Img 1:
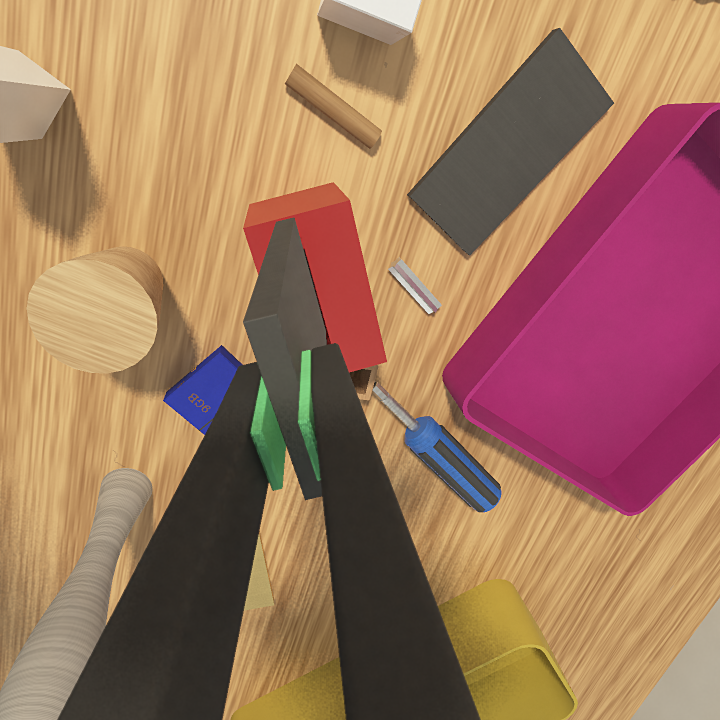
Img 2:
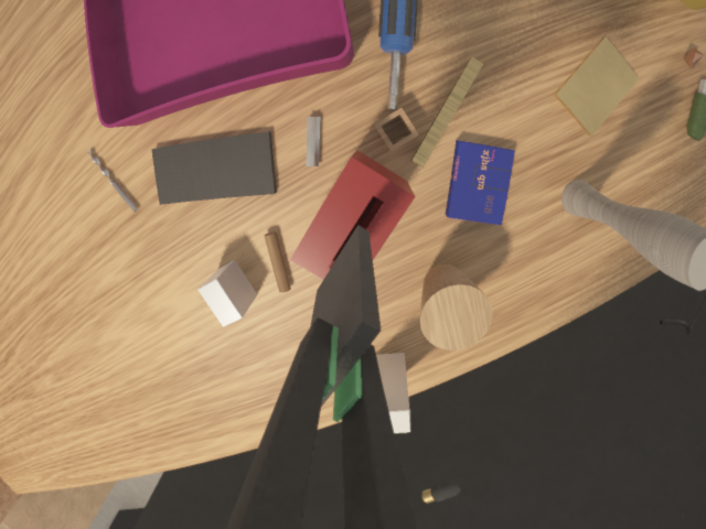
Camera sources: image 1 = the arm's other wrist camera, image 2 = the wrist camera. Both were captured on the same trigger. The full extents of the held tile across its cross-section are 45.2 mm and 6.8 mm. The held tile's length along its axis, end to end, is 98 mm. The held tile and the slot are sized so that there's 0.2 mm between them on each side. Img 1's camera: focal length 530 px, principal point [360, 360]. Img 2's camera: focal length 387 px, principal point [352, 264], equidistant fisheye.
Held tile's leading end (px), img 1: [302, 278]
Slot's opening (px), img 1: [310, 304]
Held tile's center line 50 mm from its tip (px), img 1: [298, 329]
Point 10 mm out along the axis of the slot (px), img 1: [312, 312]
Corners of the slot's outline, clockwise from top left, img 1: [286, 253], [304, 249], [332, 350], [316, 355]
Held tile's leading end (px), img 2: [342, 261]
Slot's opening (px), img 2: [357, 232]
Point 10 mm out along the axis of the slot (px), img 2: [356, 237]
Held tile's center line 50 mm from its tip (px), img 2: [339, 305]
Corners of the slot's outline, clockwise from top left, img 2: [373, 195], [384, 202], [342, 266], [332, 260]
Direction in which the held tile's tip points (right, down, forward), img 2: [0.00, -0.39, 0.92]
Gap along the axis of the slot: 13.5 mm
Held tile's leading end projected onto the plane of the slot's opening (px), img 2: [344, 253]
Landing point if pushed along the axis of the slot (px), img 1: [300, 269]
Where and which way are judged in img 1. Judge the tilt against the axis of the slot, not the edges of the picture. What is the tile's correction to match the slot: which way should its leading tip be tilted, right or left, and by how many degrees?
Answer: Left, 4 degrees
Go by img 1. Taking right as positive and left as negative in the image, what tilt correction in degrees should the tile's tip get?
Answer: -4°
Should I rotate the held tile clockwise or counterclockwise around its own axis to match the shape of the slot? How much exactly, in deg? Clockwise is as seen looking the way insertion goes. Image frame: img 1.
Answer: 0°
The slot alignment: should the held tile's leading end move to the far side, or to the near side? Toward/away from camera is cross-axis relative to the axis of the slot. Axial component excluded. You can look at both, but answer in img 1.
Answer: Far side
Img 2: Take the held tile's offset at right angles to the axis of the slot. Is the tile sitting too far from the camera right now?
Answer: Yes
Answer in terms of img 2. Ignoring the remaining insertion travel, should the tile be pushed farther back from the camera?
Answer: No.
